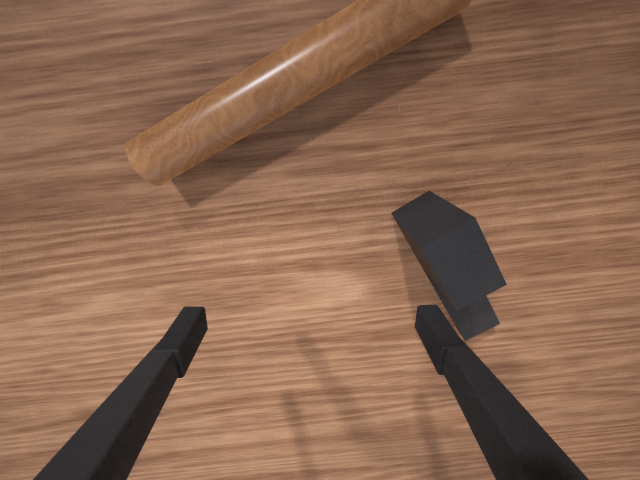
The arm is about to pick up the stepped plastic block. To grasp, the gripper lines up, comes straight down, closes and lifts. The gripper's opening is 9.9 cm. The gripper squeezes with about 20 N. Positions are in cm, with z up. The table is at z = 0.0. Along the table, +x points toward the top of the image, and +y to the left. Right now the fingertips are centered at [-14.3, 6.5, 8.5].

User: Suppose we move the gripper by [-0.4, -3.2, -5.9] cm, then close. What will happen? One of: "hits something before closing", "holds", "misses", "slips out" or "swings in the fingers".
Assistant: hits something before closing
